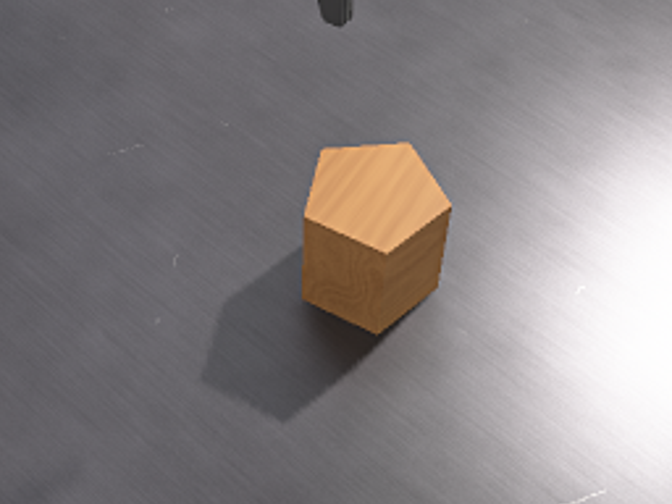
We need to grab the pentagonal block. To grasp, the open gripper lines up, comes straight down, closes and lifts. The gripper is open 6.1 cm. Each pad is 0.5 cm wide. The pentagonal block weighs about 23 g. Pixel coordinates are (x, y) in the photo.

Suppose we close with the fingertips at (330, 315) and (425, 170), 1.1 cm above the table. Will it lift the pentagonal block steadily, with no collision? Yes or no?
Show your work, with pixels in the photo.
Way in: clear.
The fingers overlap it by 2.7 cm from their tips.
Width at the pads: 3.7 cm
Once gripped, the pads press on it head-on.
Weight: about 23 g
Center of mass: (370, 235), 0.3 cm horizontally from the middle of where it's gripped
The pads can hold that.
Answer: Yes
